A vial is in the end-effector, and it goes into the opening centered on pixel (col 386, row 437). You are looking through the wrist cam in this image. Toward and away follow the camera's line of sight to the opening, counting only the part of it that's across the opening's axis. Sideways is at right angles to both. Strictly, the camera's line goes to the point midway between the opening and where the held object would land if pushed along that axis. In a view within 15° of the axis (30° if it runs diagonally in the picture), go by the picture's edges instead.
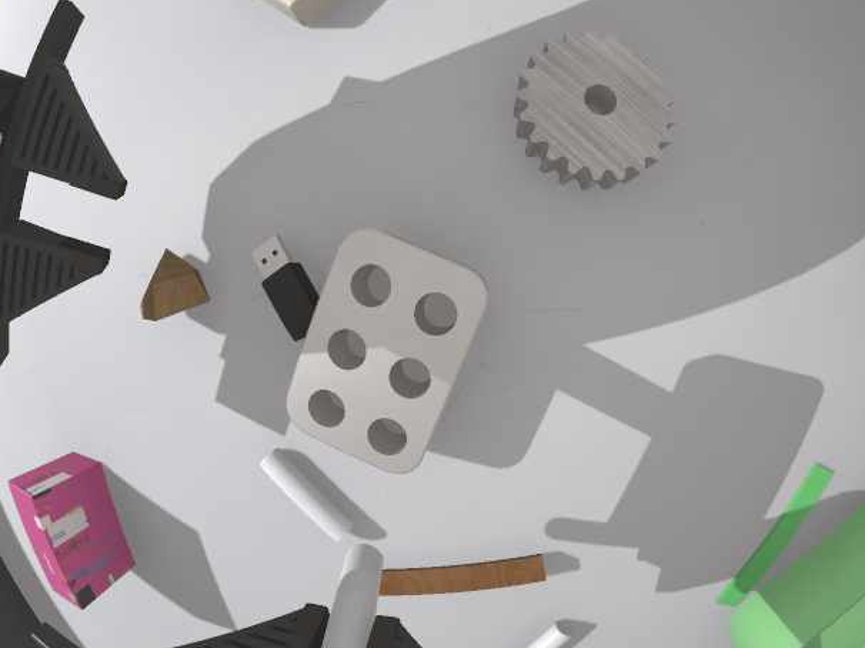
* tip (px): (365, 556)
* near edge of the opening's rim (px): (394, 420)
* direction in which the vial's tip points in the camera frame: [-0.15, 0.01, 0.99]
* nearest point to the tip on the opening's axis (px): (371, 462)
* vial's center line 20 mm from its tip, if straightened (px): (347, 599)
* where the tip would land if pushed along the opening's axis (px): (379, 523)

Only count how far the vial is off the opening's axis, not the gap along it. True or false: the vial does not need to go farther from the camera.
True

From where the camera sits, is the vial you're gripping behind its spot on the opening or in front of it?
Behind
